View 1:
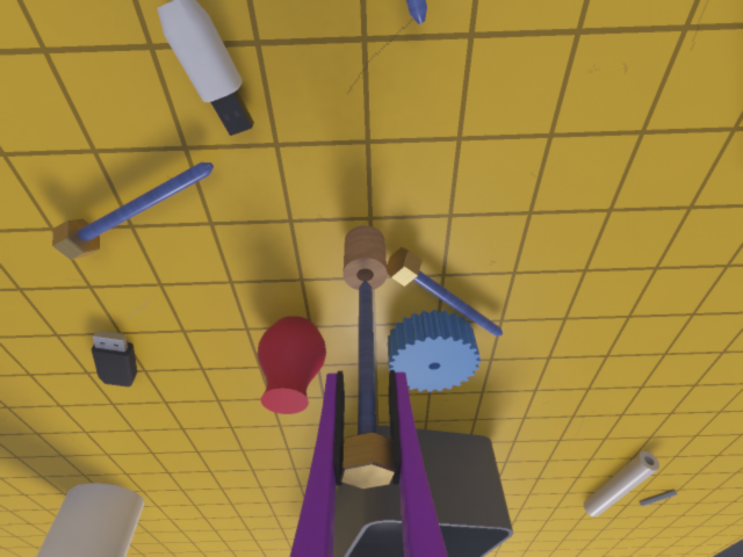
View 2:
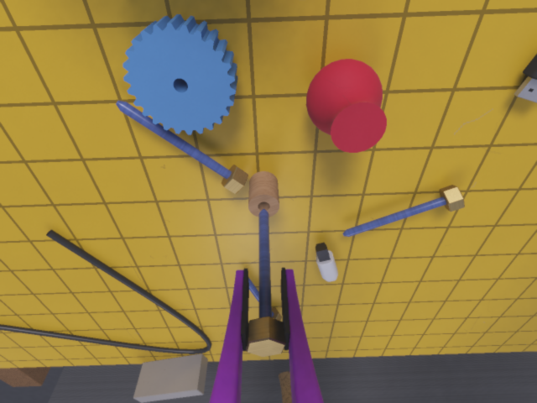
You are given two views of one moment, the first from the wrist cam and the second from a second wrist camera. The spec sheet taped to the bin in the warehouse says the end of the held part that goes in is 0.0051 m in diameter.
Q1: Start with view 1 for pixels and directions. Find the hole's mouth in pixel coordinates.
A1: (365, 275)
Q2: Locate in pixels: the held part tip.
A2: (365, 283)
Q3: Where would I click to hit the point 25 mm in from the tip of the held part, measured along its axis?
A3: (365, 333)
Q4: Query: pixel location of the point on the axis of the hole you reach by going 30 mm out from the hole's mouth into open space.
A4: (365, 334)
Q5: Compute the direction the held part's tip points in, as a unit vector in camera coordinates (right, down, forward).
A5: [-0.02, -0.67, 0.74]
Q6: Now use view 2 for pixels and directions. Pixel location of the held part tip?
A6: (263, 210)
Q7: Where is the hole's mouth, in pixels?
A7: (263, 206)
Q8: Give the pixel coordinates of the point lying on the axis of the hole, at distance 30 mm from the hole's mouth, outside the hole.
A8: (264, 249)
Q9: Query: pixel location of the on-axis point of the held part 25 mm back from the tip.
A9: (264, 246)
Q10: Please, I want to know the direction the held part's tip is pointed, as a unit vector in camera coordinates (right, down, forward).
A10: [-0.02, -0.66, 0.75]
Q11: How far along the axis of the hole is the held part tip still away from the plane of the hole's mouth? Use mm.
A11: 4 mm
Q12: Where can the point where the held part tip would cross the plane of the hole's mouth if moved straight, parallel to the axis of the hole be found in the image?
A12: (263, 205)
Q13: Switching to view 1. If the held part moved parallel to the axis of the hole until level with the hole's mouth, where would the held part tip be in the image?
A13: (365, 276)
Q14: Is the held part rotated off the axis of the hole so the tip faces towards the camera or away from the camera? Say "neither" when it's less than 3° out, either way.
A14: neither
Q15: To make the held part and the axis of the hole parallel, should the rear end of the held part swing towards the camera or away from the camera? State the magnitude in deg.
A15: 0°
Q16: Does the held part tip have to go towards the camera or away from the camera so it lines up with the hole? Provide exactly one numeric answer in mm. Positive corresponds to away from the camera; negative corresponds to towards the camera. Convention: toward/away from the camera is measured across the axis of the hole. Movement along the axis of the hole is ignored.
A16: -1
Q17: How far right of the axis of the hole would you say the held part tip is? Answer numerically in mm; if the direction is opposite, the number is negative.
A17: 0
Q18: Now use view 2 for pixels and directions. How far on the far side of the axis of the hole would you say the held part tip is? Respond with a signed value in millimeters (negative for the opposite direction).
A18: -1
